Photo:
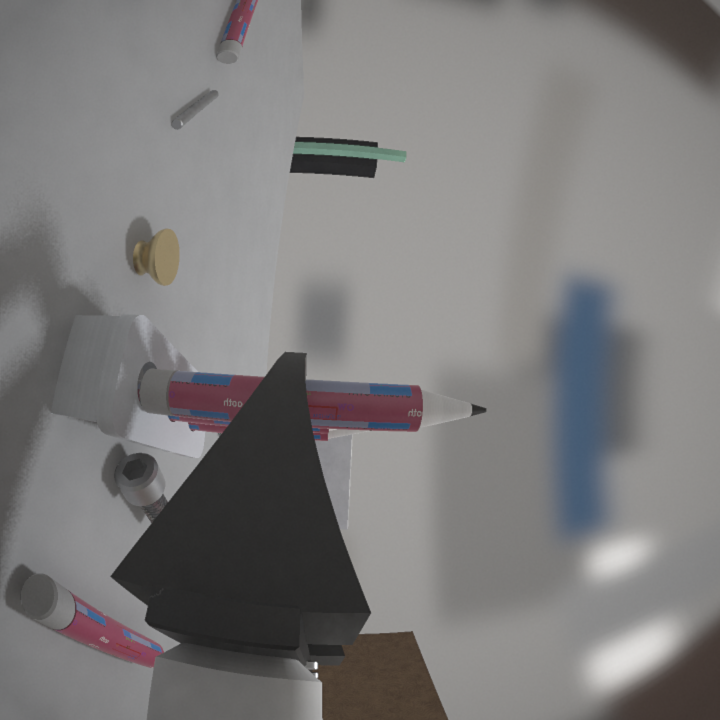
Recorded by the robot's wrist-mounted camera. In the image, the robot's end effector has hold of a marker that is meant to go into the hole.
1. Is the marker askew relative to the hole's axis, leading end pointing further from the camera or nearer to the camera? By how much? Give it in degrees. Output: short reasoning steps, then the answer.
If it were straight, the marker would be seen about 61° from end-on
It's seen about 61° from end-on
Its back end leans 61 - 61 = 0°
Final answer: 0 degrees
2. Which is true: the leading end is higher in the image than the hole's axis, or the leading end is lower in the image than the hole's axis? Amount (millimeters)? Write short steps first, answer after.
Leading end at [148, 390], hole at [148, 385]
Gap along the axis ≈ 1.0 mm
Pushed straight in, it lands at [146, 390]
Its miss has a component of 5.2 px toward the bottom of the picture
Scale that way ≈ 2.44 px/mm
Offset = 5.2 / 2.44 = 2.1 mm
Final answer: Lower, 2.1 mm
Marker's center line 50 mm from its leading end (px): [265, 400]
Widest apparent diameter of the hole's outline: 48 px
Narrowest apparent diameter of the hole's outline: 22 px
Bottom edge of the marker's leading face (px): [147, 410]
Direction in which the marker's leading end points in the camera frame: [-0.99, -0.06, -0.09]
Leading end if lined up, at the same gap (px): [150, 385]
